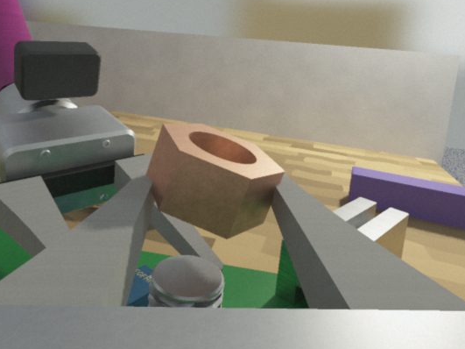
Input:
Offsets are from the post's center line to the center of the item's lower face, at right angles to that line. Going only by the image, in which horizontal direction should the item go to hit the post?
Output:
Leftward
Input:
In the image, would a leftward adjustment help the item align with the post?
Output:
Yes
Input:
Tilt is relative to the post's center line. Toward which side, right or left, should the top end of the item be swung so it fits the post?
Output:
left
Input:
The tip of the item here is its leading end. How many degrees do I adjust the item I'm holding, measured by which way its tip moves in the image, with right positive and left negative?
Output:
14°
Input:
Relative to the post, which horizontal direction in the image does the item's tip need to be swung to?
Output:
Right
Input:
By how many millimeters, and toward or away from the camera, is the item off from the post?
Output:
15.0 mm away from the camera.
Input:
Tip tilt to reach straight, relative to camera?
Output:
3° toward the camera.
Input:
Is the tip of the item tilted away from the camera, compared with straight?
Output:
Yes
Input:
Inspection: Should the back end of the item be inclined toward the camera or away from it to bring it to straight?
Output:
The back end should be inclined 3° away from the camera.
